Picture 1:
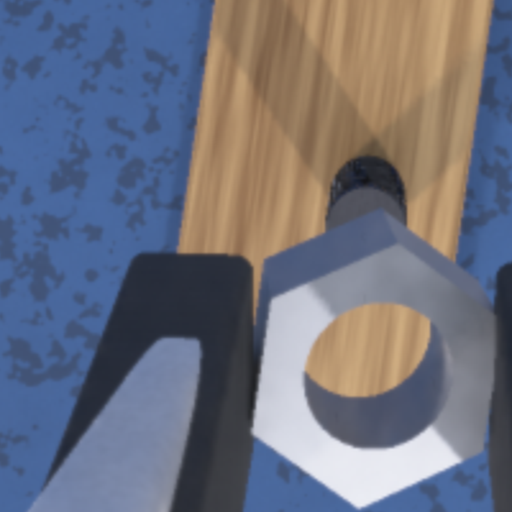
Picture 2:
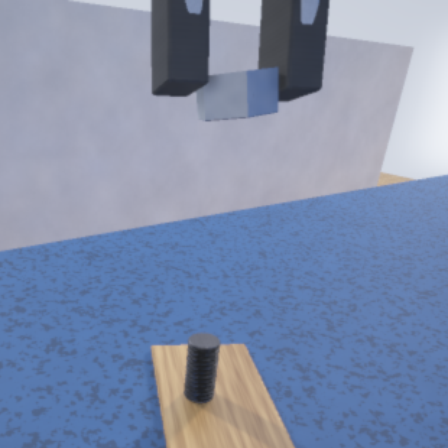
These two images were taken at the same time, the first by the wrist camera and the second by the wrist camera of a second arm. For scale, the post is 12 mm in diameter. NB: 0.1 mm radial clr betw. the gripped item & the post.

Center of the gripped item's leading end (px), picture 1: (362, 329)
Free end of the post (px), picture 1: (366, 226)
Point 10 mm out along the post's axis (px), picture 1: (365, 243)
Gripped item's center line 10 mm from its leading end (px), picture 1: (378, 375)
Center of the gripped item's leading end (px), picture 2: (236, 116)
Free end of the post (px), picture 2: (204, 340)
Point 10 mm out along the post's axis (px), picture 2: (207, 315)
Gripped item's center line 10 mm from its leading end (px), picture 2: (235, 73)
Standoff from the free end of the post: 73.9 mm
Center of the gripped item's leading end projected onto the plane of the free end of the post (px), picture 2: (210, 351)
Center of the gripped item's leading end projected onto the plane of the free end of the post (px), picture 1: (369, 172)
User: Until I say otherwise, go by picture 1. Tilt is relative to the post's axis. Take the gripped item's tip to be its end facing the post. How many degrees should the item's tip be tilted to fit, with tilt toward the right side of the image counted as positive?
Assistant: 8°
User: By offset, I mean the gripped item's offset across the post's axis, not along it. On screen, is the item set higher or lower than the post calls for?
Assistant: higher
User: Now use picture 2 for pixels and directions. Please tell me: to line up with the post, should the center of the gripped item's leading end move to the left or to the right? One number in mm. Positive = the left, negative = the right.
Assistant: 2.4
